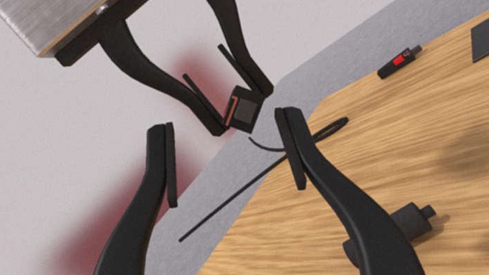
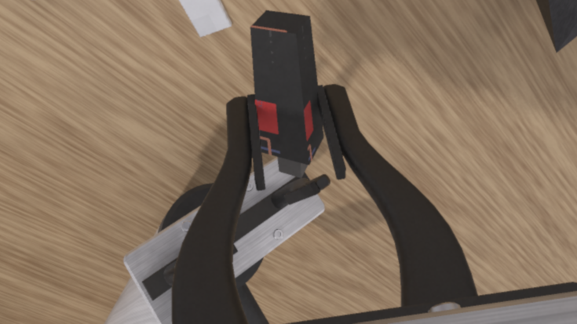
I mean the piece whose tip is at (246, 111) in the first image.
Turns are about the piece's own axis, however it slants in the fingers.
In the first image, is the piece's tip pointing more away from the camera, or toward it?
toward
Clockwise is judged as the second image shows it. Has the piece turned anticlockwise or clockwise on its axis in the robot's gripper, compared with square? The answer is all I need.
clockwise
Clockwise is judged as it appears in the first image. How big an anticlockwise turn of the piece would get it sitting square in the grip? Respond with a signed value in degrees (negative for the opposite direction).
-30
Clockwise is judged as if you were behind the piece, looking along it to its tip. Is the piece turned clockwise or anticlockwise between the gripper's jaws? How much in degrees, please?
30° clockwise
